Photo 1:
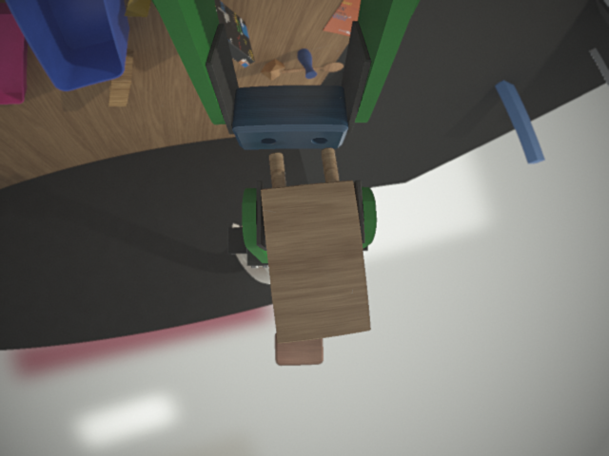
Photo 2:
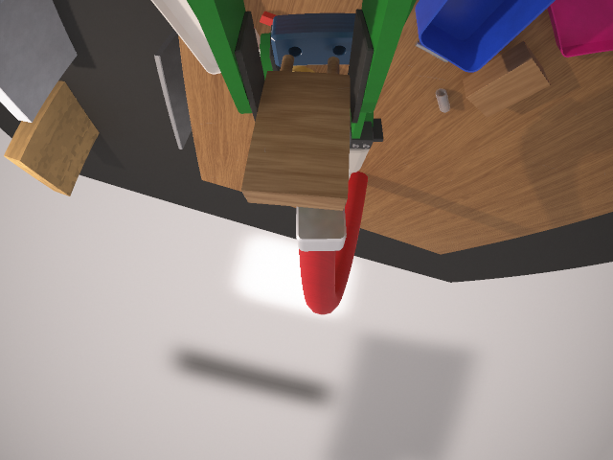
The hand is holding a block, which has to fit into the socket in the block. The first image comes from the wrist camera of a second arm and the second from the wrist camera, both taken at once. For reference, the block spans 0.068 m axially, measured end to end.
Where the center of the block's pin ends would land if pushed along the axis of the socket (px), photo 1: (301, 140)
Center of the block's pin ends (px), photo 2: (311, 58)
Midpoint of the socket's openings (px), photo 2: (317, 51)
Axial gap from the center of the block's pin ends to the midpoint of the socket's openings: 4.8 mm
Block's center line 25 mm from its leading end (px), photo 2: (306, 98)

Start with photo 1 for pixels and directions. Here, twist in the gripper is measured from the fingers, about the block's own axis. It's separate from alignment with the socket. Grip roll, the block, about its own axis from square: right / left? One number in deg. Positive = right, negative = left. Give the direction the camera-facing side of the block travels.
0
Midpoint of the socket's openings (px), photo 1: (293, 141)

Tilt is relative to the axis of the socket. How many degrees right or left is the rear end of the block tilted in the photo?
6° right.

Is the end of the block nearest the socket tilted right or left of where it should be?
left
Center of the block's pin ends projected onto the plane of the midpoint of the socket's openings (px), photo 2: (310, 52)
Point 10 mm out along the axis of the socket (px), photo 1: (294, 165)
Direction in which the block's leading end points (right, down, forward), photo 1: [-0.11, -0.99, 0.12]
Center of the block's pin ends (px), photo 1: (301, 151)
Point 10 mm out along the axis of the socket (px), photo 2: (318, 64)
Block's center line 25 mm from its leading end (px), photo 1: (310, 216)

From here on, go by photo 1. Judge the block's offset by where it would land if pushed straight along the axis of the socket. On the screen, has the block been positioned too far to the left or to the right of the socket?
It has been positioned too far to the right.

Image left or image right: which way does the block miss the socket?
Image right

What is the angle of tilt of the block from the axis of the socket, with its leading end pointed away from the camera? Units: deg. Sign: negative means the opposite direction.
0
